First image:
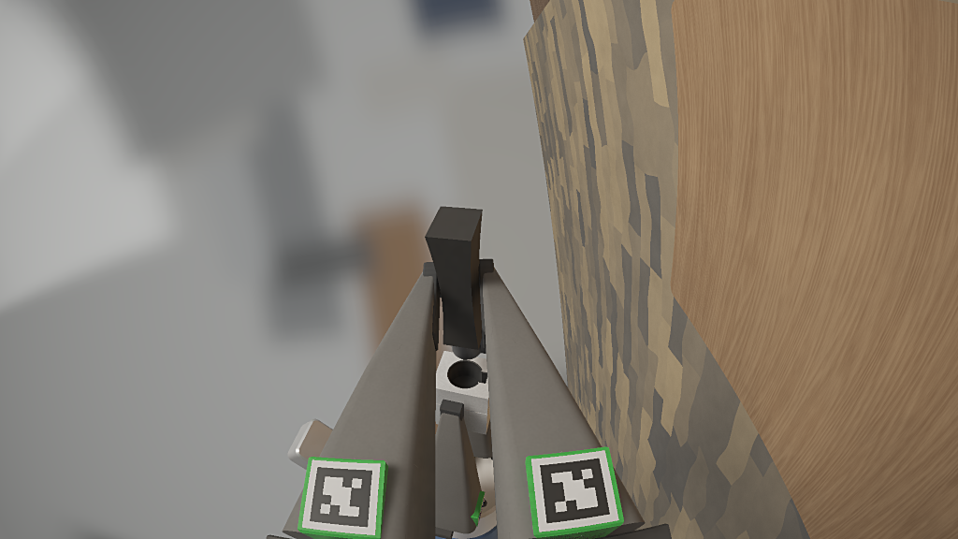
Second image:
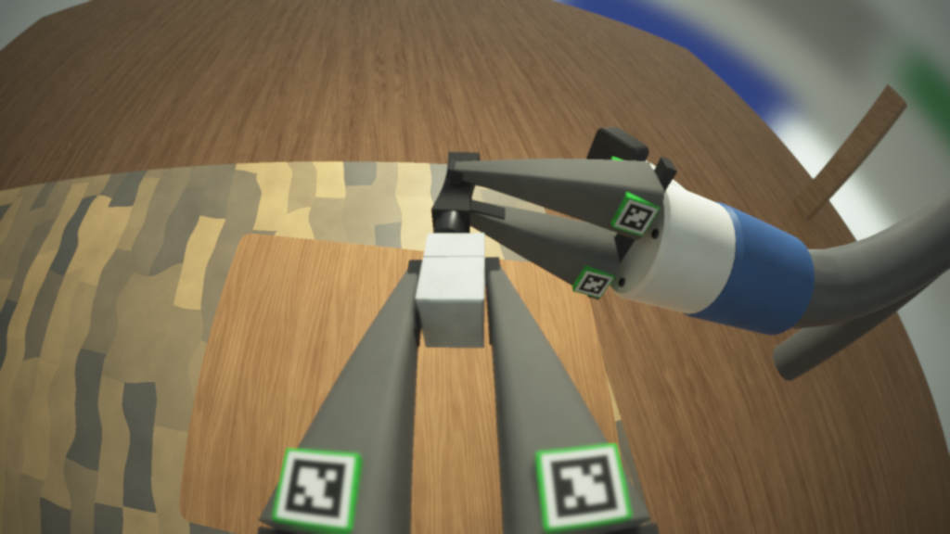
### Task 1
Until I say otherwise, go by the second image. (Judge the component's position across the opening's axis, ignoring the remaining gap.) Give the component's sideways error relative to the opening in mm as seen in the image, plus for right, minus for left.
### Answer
-4.9 mm

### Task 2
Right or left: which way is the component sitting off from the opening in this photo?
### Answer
left

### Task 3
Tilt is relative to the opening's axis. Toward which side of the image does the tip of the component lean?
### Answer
Left

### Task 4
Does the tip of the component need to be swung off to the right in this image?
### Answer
Yes.

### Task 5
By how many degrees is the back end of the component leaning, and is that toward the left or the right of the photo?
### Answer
3°, toward the right.

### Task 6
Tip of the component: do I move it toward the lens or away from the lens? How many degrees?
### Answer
Toward the lens, 3°
